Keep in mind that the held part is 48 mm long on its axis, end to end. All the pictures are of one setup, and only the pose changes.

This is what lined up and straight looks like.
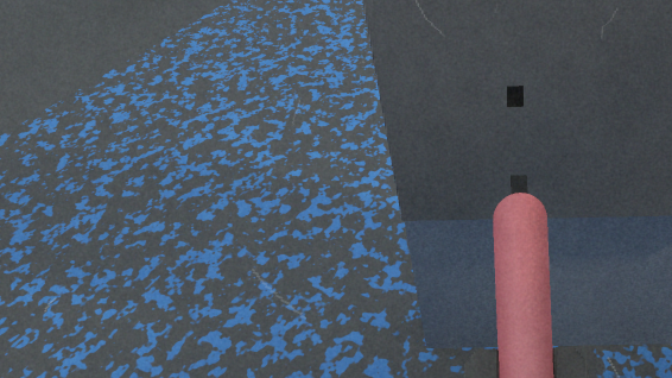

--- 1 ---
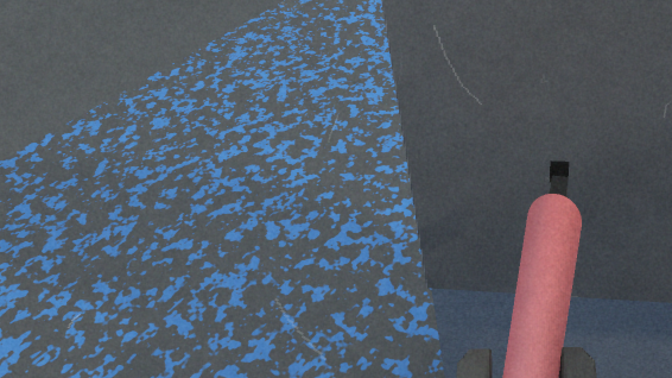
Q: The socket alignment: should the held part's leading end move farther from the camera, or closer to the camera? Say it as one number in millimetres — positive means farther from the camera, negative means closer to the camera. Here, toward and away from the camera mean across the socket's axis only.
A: 1.8
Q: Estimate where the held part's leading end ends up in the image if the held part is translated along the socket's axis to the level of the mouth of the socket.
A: [560, 164]
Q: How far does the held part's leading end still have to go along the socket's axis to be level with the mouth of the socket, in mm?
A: 5.1 mm

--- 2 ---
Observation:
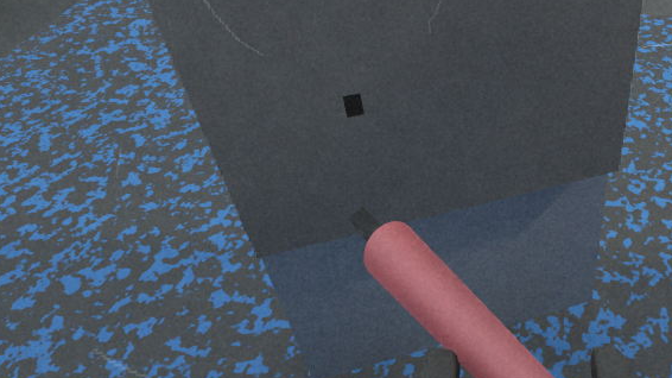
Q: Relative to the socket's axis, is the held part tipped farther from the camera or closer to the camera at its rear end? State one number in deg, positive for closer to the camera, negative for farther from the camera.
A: 0
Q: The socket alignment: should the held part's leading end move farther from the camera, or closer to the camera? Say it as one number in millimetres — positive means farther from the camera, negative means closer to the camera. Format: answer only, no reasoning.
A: -0.3
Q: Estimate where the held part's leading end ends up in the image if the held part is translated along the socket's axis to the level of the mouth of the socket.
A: [343, 108]
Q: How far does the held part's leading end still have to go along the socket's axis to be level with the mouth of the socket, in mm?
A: 29.5 mm
